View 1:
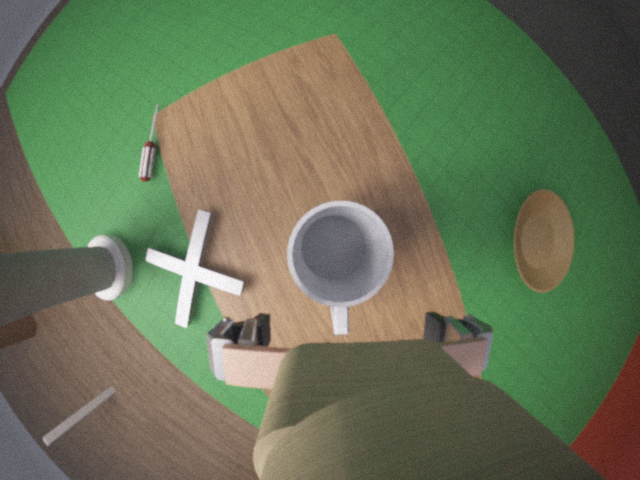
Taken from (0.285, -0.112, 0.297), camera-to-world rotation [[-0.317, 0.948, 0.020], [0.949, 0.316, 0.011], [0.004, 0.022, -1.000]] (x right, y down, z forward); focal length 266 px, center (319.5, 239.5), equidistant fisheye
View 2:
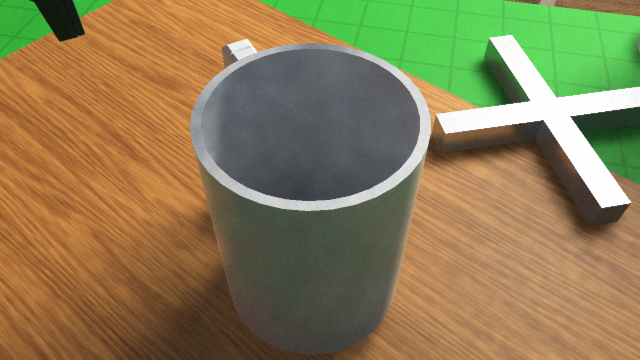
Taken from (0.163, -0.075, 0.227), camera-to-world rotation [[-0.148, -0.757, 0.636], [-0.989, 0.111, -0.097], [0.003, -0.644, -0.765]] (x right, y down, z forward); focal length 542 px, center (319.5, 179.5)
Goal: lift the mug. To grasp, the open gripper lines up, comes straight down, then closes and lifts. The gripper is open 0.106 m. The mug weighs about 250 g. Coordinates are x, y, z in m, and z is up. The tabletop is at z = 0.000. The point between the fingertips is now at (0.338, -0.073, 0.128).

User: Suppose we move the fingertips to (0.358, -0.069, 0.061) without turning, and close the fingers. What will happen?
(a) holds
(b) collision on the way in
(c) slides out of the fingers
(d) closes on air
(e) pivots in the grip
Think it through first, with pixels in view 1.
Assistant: Open fingertips: (280, 323) and (393, 322)
Their height above the table: 0.061 m
Way in: clear.
The fingers overlap it by 0.030 m from their tips.
Width at the pads: 0.012 m
Once gripped, the pads press on it head-on.
Weight: about 250 g
Center of mass: (336, 256), 0.057 m horizontally from the middle of where it's gripped
The pads can hold that.
Answer: a

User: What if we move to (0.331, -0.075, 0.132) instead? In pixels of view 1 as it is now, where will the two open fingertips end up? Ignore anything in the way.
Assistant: (269, 319) and (427, 317)

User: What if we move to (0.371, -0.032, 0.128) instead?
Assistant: (313, 383) and (450, 373)
